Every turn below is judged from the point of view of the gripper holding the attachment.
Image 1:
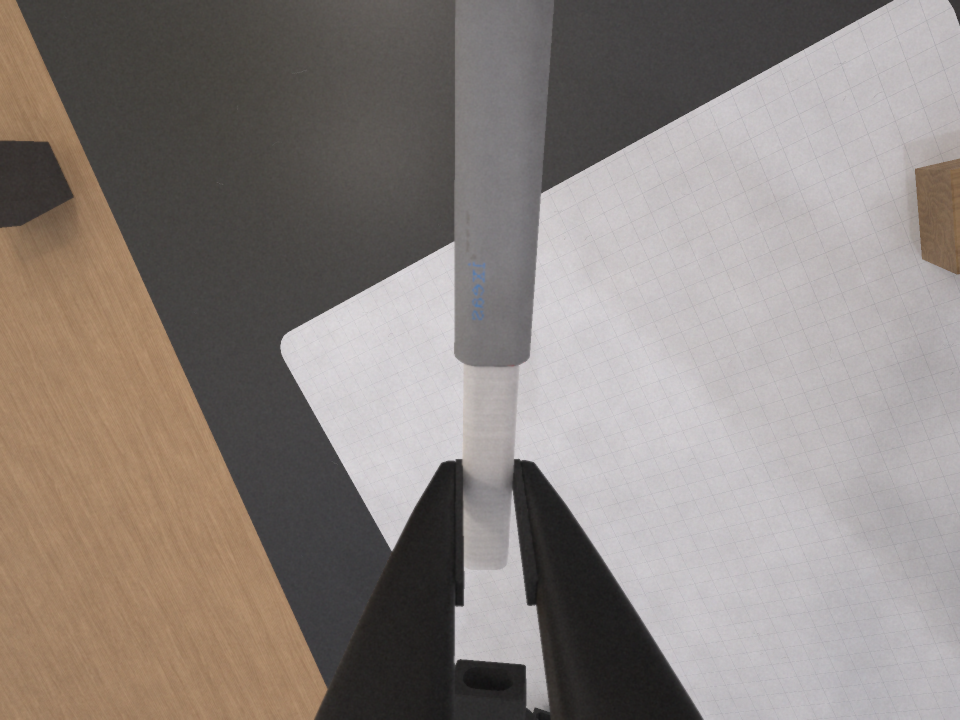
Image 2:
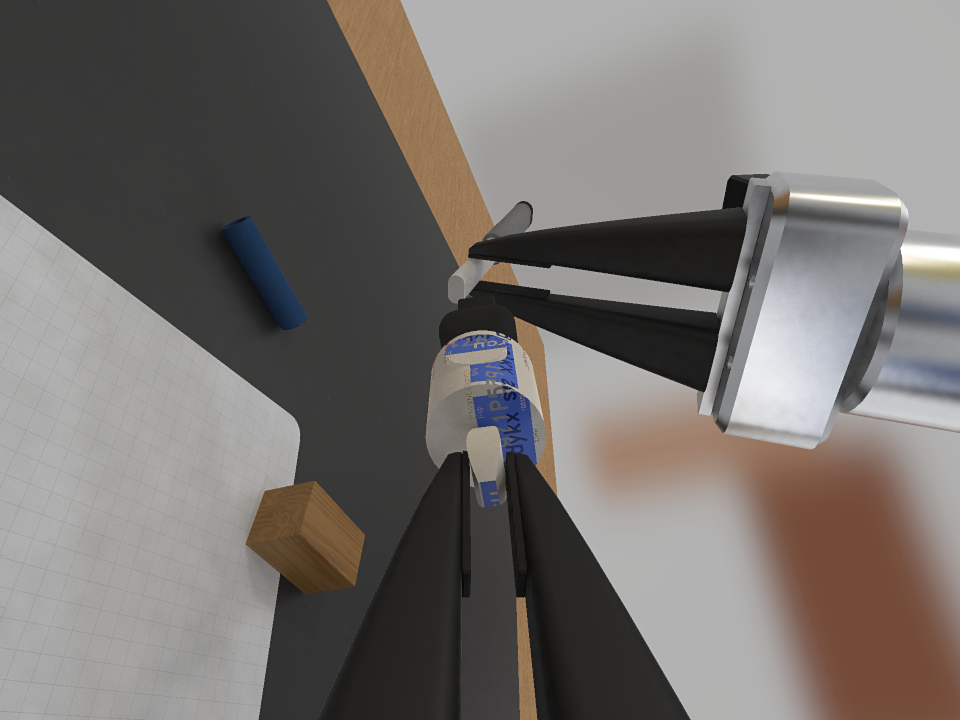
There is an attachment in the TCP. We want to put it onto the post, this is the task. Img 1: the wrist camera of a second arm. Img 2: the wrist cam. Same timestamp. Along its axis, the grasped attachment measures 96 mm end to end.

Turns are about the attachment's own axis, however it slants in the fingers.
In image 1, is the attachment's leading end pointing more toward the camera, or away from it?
Toward
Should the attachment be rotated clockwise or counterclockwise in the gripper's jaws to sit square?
Clockwise
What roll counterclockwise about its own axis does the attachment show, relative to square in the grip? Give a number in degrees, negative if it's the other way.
10
